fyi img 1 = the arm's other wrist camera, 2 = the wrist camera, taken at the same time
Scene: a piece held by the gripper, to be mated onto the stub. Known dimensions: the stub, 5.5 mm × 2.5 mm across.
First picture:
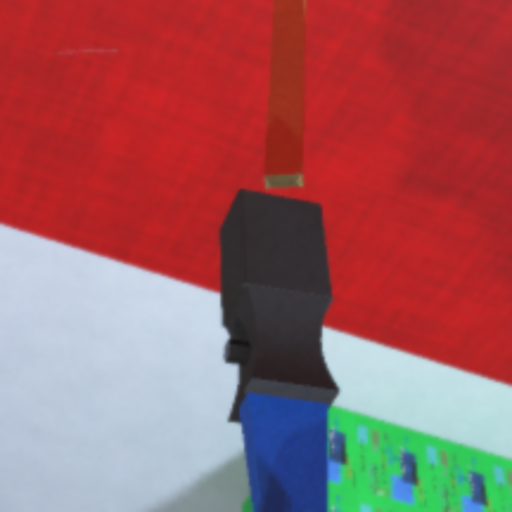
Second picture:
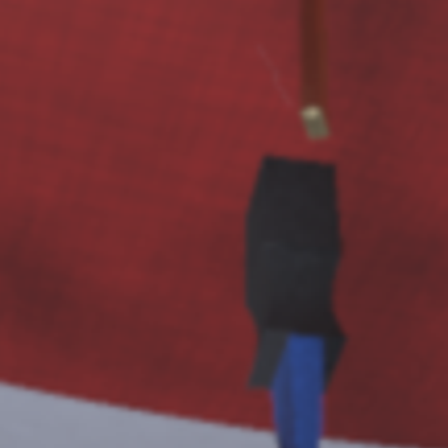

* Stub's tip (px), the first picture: (283, 184)
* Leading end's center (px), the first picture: (270, 215)
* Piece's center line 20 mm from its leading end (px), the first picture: (279, 350)
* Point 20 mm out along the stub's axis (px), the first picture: (279, 301)
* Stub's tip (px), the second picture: (314, 127)
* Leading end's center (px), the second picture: (289, 191)
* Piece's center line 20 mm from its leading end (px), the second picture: (293, 315)
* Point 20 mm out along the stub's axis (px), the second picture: (316, 252)
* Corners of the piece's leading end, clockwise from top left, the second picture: (262, 151), (336, 161), (314, 227), (243, 219)
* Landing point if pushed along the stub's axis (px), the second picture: (289, 137)
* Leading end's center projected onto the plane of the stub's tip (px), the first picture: (272, 166)
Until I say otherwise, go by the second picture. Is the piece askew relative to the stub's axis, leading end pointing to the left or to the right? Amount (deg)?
2 deg left
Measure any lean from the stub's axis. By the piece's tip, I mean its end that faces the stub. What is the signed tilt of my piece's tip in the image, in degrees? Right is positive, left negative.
-2°
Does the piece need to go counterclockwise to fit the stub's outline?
Yes
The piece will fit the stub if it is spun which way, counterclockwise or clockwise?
counterclockwise
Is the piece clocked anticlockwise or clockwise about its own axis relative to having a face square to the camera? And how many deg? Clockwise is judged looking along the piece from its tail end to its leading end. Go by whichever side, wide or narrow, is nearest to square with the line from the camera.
13 deg clockwise
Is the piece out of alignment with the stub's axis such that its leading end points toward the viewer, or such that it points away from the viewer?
Away
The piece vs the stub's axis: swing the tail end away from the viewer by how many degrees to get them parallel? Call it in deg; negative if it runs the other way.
+6
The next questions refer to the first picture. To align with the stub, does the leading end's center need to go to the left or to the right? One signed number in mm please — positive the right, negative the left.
+1.7
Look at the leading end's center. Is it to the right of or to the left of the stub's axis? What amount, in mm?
1.7 mm left
